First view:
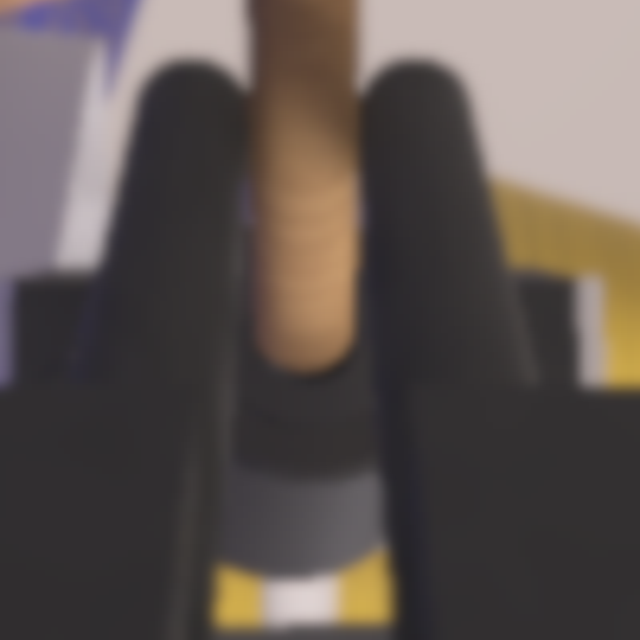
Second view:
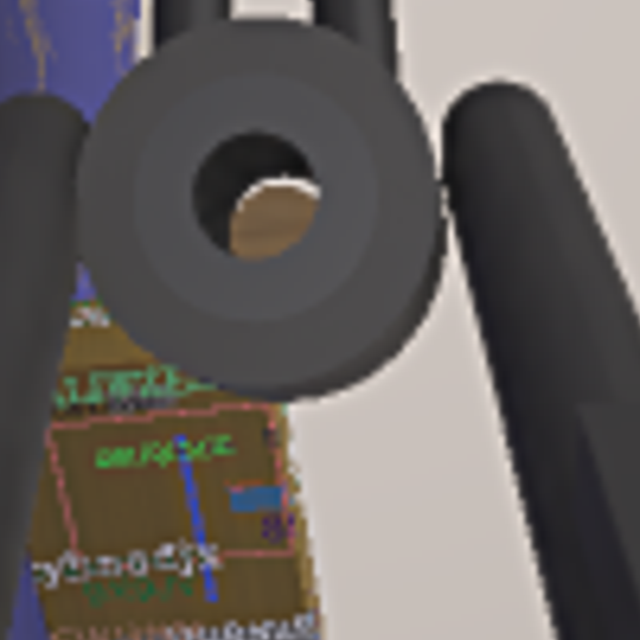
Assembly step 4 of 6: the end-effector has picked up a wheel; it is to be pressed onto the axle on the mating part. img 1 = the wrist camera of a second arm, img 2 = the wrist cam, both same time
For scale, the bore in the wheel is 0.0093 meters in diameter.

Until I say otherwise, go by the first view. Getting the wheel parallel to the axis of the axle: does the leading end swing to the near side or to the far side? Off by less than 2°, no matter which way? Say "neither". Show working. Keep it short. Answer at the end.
Leading end at (306, 335)
10 mm back along its center line: (293, 394)
If it were straight, that would be at (306, 394)
The difference has a component of 0.3 px to the near side
At about 9.85 px/mm, that's 0.3 / 9.85 = 0.0 mm
Its tail end leans asin(0.0 / 10) = 0° that way
=> neither
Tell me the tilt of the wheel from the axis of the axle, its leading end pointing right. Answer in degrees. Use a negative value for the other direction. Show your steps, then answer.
Leading end at (306, 335)
10 mm back along its center line: (293, 394)
If it were straight, that would be at (306, 394)
The difference has a component of 12.8 px left
At about 10.71 px/mm, that's 12.8 / 10.71 = 1.2 mm
Its tail end leans asin(1.2 / 10) = 7° that way, so its leading end points right
=> 7
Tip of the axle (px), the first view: (303, 325)
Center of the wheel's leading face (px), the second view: (284, 233)
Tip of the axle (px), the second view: (280, 235)
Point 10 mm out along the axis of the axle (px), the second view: (281, 216)
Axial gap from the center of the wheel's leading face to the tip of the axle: 1.7 mm
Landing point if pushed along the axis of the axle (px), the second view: (284, 236)
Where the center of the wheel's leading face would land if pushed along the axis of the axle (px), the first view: (306, 325)
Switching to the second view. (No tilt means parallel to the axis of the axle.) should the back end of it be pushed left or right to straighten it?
right
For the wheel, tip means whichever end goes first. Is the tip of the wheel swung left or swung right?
It's swung right.
